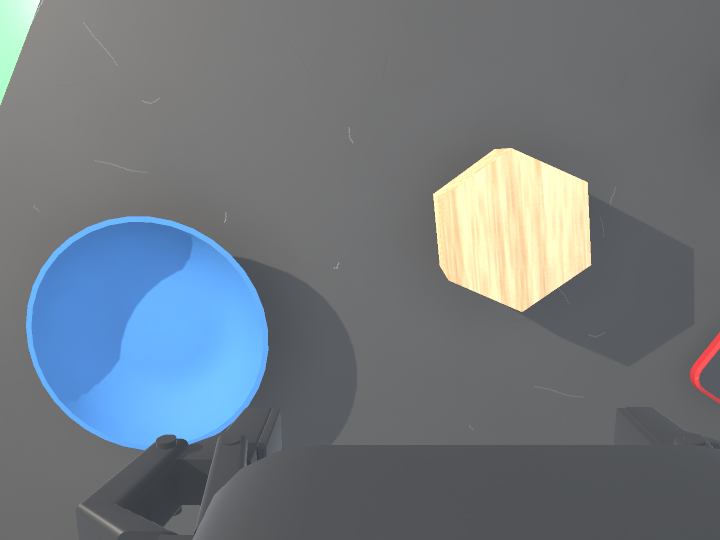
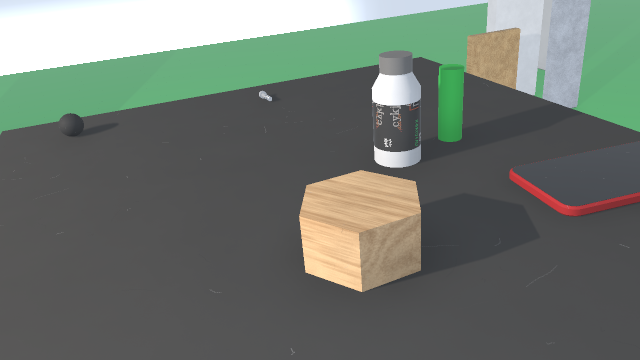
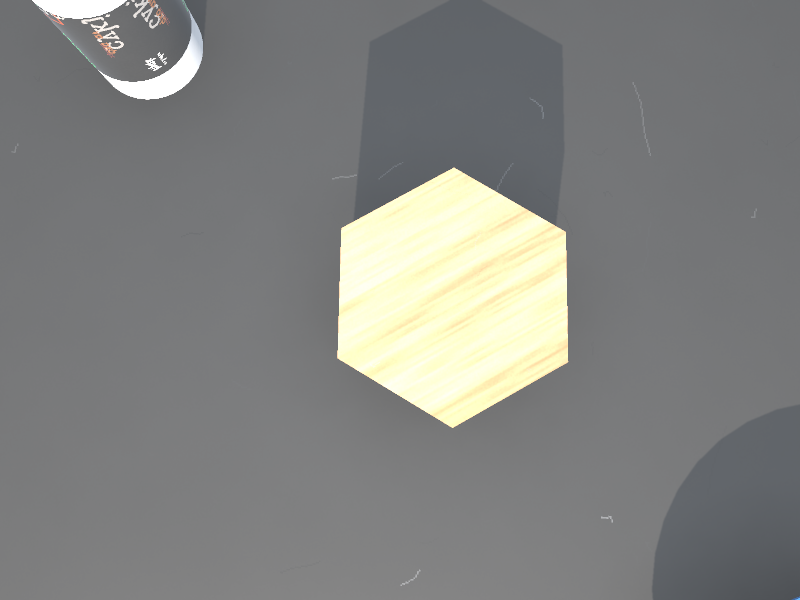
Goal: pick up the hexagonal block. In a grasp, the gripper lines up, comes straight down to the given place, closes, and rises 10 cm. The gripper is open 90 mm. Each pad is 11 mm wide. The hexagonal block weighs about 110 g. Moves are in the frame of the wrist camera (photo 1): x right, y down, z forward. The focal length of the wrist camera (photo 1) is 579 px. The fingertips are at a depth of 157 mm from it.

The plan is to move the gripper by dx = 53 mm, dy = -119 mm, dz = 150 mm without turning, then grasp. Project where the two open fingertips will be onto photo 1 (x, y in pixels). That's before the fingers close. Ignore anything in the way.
[418, 128] and [589, 125]

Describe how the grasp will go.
The fingers miss it, and close on air.

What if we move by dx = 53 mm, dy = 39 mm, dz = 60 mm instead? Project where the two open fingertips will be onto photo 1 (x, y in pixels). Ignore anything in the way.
[443, 489] and [686, 489]

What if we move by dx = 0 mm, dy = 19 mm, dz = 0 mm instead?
[281, 497] and [614, 498]
